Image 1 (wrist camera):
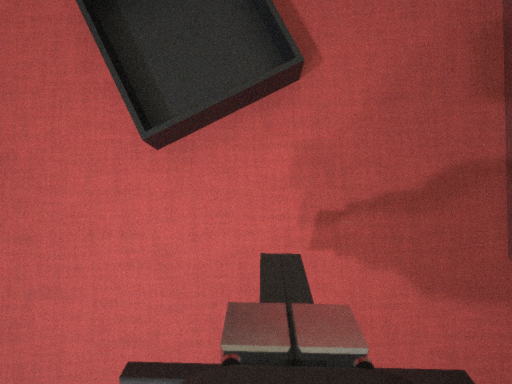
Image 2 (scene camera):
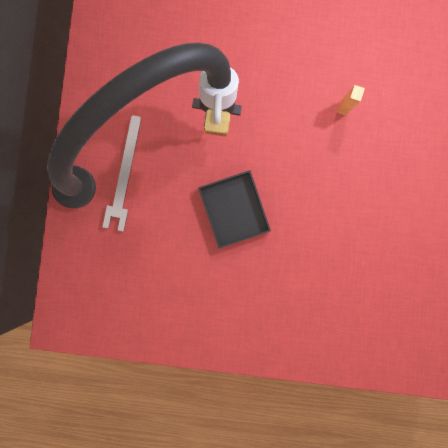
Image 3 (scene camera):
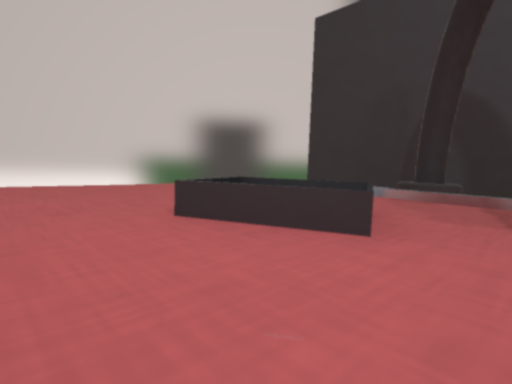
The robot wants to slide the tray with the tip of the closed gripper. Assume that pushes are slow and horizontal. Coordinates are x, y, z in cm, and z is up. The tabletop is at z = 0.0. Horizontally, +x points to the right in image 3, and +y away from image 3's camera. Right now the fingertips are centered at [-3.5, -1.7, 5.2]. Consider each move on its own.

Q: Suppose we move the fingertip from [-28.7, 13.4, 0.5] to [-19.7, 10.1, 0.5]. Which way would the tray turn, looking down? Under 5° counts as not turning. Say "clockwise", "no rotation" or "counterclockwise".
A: clockwise

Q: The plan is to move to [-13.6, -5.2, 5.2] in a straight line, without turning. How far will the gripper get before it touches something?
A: All the way

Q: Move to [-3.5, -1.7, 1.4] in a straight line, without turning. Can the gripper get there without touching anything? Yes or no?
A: Yes

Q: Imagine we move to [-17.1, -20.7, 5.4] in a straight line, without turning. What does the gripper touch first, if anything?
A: The tall block

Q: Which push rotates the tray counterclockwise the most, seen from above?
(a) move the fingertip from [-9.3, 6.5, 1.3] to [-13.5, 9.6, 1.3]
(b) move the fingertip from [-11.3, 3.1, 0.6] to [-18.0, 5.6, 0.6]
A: (a)
